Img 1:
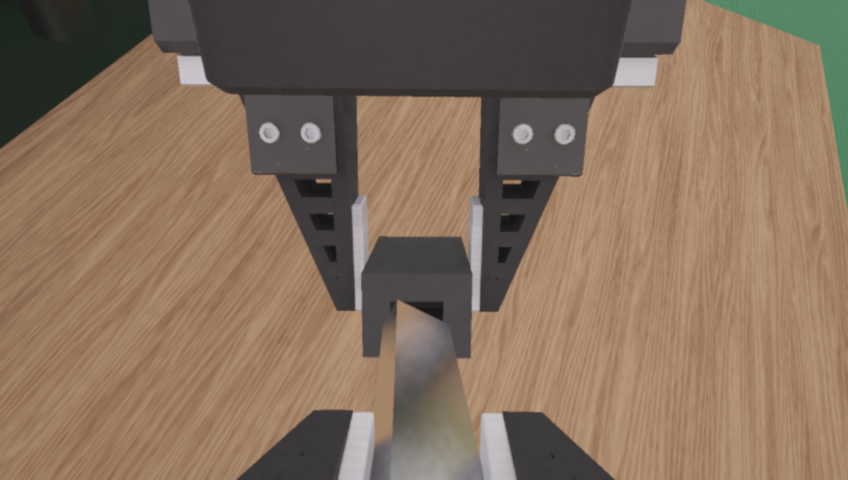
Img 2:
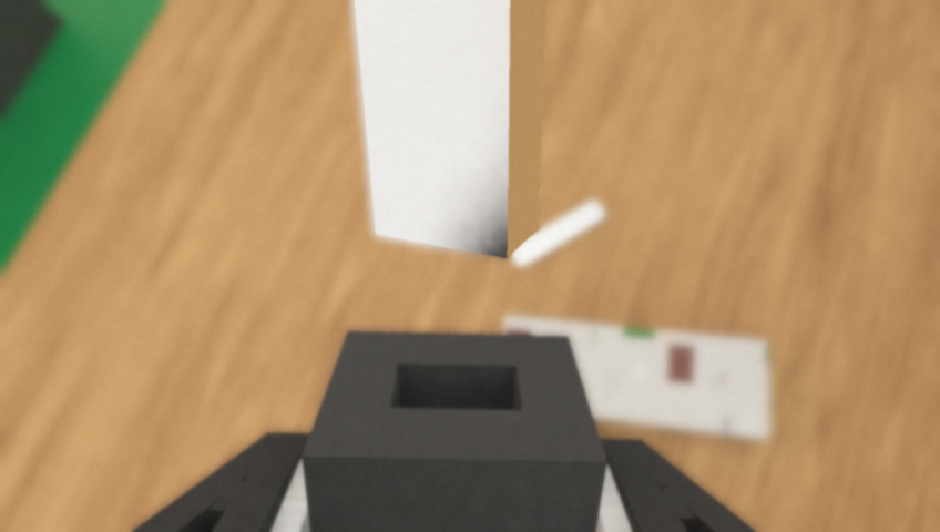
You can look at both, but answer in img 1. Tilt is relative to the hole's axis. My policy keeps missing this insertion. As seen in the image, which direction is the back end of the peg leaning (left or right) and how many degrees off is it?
Right, 2.7 degrees
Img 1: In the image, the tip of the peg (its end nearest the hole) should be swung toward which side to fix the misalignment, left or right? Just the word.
right
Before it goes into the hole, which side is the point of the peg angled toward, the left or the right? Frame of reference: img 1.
It's angled toward the left.
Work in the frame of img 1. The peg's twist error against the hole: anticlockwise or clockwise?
The twist error is clockwise.
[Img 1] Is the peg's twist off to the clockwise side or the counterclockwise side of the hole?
clockwise
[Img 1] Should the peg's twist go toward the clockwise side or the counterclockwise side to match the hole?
counterclockwise
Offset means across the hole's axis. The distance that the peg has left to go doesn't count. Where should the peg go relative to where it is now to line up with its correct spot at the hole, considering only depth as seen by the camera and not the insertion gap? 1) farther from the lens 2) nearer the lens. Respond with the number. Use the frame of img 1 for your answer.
1
